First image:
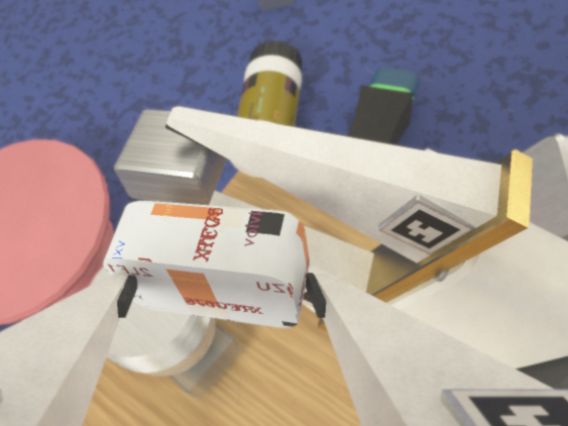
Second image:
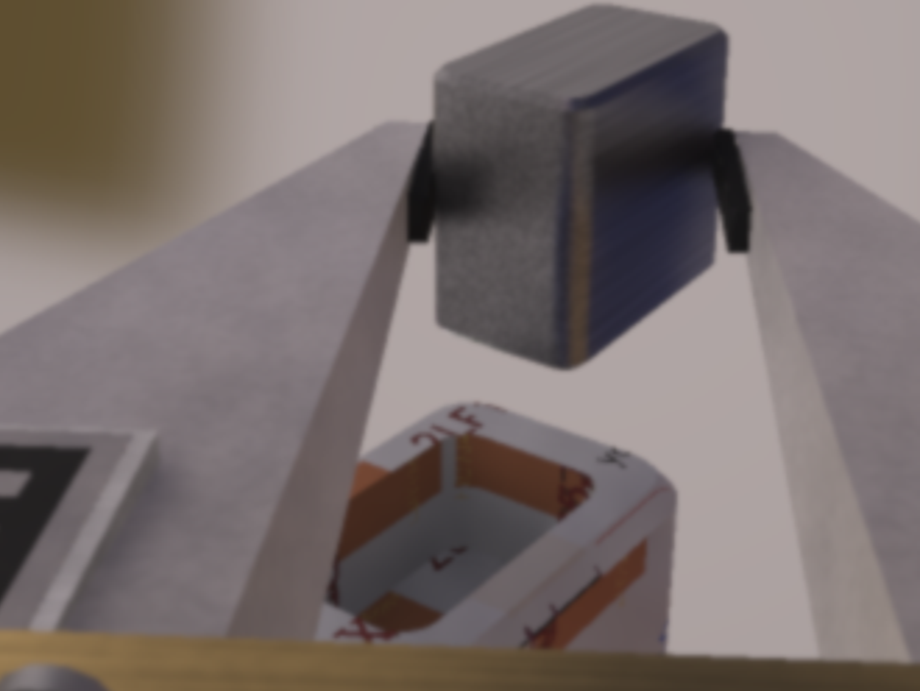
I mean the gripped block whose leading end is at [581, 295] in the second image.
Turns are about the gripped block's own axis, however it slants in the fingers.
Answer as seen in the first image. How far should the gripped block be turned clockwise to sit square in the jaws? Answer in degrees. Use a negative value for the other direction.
31
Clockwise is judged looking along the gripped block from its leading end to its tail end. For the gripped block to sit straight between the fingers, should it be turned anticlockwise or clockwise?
clockwise
